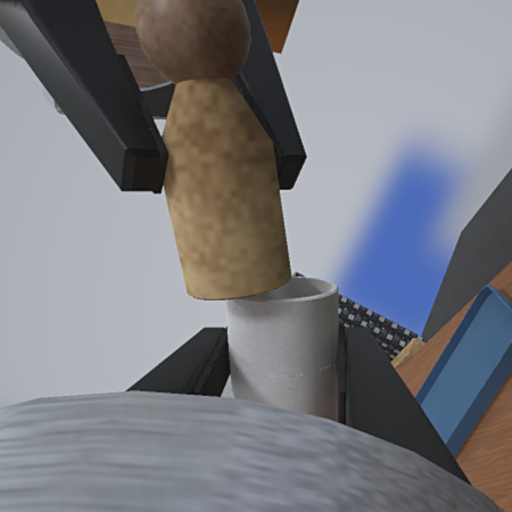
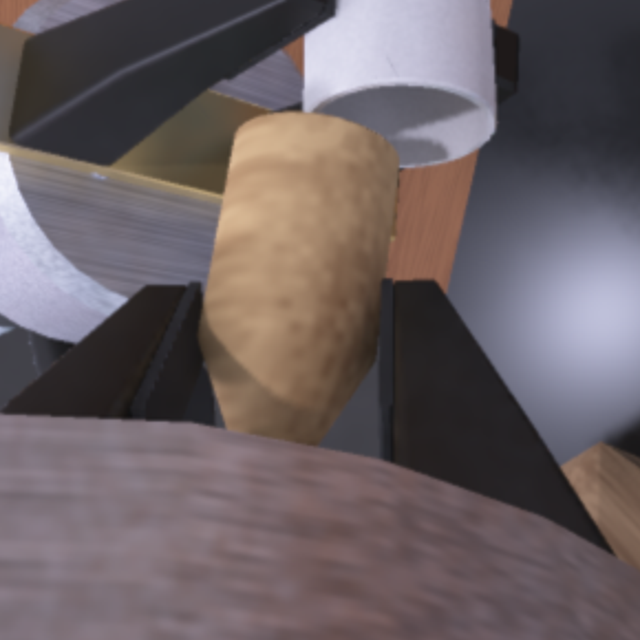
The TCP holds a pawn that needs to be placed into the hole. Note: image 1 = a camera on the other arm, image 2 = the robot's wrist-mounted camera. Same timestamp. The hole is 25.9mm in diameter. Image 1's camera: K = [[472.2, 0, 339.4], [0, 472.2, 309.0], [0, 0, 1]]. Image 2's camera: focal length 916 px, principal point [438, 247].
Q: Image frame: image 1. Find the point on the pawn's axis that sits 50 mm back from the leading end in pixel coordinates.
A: [197, 46]
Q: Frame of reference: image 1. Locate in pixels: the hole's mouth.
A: [282, 286]
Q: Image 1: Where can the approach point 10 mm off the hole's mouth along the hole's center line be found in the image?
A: [281, 247]
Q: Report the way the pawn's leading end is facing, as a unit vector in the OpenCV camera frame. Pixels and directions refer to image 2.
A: [0.09, -0.93, 0.34]
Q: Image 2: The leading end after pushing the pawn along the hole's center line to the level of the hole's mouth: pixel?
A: [318, 134]
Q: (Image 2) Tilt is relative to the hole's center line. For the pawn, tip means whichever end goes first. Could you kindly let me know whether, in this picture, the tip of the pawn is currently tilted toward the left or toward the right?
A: The tip is tilted toward the right.
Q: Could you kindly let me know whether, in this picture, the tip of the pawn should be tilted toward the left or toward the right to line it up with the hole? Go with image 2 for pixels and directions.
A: The tip should be tilted toward the left.
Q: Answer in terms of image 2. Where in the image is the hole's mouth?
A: [400, 128]
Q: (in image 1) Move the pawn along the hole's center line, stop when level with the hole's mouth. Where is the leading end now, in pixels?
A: [241, 294]
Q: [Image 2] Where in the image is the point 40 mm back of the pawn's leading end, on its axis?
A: [277, 419]
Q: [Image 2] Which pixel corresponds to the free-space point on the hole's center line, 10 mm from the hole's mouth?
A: [402, 191]
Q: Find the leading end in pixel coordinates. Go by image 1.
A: [240, 284]
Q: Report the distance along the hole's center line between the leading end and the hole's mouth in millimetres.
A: 2.5 mm
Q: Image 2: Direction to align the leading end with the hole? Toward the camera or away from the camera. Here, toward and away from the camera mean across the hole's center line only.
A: Toward
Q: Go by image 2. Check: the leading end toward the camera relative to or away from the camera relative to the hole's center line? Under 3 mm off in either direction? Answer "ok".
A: ok
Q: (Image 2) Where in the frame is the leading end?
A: [318, 150]
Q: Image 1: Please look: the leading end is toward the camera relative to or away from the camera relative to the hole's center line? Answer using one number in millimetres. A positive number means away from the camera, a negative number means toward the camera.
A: -7.2
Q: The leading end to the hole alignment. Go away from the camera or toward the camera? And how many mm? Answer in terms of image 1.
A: Away, 7.2 mm
